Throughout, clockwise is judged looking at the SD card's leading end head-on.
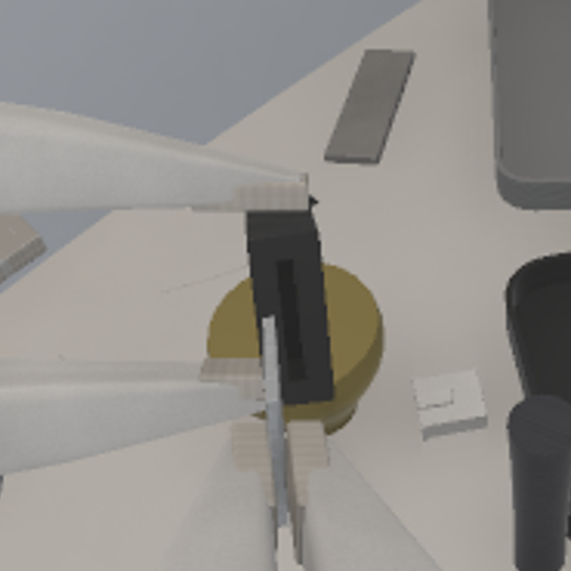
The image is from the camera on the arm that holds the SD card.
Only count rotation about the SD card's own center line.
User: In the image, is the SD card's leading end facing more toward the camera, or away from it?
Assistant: away
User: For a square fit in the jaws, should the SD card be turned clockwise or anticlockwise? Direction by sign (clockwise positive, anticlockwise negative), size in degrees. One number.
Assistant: -5
